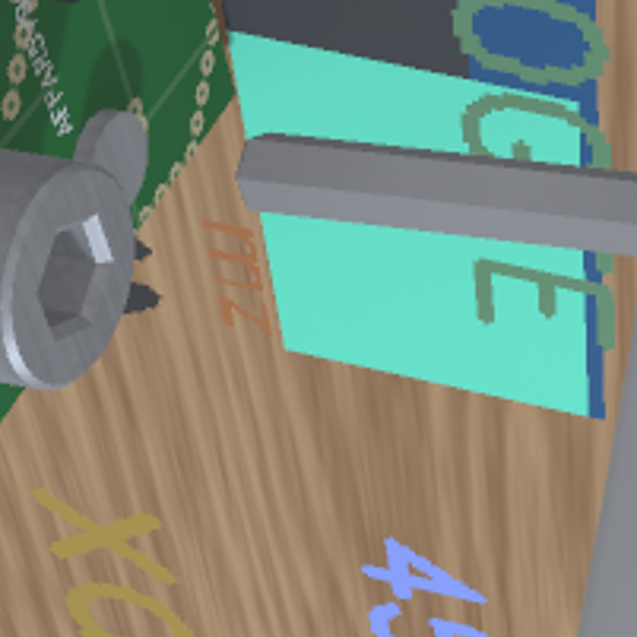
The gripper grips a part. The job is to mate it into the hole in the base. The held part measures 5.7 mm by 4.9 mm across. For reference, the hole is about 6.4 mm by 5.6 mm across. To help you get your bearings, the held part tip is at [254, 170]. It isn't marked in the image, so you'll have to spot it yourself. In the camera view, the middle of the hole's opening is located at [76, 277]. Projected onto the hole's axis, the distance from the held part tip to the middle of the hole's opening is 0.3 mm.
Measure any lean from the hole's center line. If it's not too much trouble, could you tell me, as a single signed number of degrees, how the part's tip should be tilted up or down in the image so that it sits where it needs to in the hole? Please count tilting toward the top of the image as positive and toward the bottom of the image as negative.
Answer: +2°
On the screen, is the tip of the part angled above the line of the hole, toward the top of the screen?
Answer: No
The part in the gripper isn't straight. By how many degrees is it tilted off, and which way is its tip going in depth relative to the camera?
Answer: 3°, tip away from the camera
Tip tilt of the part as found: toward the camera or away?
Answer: As found, the tip is tilted 3° away from the camera.
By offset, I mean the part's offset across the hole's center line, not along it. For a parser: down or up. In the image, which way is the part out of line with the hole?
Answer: up
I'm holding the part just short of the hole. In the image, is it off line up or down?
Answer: up
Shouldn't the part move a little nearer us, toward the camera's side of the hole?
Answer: Yes
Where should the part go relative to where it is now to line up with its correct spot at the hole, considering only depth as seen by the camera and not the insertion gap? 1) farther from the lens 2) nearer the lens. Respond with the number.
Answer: 2
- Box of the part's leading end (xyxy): [233, 132, 273, 208]
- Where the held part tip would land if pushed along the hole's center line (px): [250, 169]
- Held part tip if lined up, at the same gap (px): [81, 278]
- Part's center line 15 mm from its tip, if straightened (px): [462, 203]
